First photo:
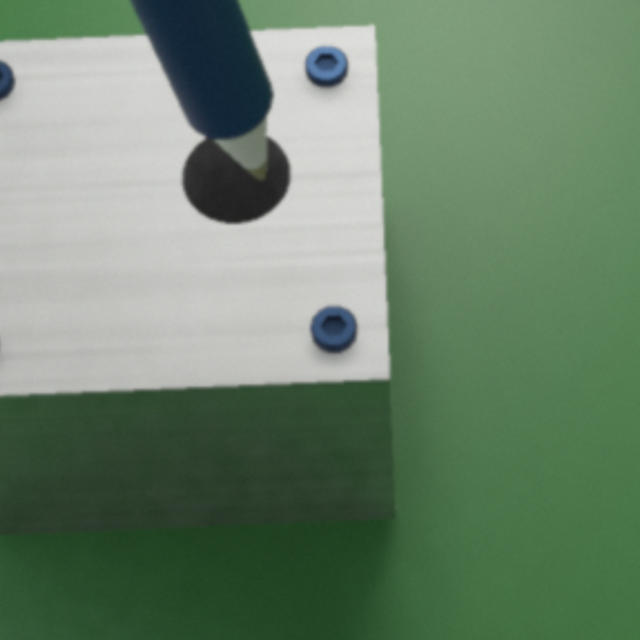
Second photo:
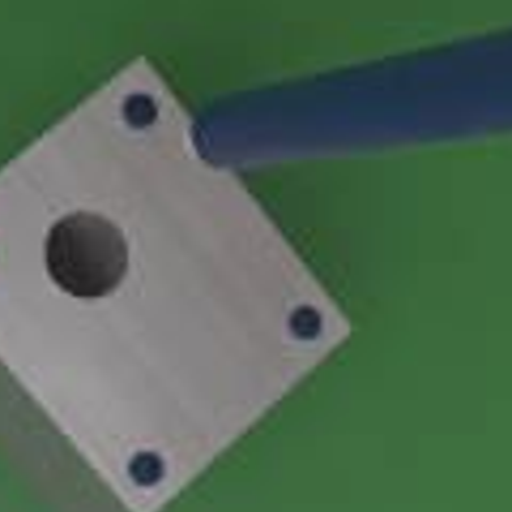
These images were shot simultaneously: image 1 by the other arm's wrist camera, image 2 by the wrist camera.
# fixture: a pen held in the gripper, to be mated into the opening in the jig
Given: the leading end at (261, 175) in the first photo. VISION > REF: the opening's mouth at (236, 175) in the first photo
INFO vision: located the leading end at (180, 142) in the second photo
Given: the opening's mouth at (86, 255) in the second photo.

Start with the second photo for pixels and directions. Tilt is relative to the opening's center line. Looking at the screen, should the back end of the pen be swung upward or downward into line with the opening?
upward

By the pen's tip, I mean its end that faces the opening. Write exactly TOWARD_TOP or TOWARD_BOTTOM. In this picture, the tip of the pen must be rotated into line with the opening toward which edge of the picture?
TOWARD_BOTTOM

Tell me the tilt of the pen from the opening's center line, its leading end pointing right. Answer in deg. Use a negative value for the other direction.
-4.1

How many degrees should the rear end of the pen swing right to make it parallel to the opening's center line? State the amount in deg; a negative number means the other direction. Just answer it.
-4.1

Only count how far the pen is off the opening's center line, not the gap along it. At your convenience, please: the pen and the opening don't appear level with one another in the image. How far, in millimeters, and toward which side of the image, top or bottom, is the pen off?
Toward the top, 11 mm

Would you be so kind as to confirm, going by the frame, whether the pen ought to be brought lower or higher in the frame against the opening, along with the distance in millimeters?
Lower, 11 mm

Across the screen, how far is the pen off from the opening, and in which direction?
6 mm to the right
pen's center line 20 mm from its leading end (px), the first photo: (211, 62)
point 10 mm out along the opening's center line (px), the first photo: (229, 129)
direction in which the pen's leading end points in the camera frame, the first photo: [0.18, 0.55, 0.81]
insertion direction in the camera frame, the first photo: [0.02, 0.53, 0.85]
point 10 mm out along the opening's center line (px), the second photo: (106, 242)
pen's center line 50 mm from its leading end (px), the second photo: (367, 107)
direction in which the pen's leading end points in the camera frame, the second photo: [-0.46, -0.15, 0.87]
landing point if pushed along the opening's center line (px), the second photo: (131, 177)
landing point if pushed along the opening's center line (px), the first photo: (275, 275)

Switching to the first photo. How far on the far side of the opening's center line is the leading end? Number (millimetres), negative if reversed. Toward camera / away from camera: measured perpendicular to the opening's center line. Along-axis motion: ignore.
-13

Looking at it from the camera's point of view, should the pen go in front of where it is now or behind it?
behind

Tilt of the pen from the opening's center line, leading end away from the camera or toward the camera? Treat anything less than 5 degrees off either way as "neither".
neither

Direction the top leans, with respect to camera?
Away from the camera.
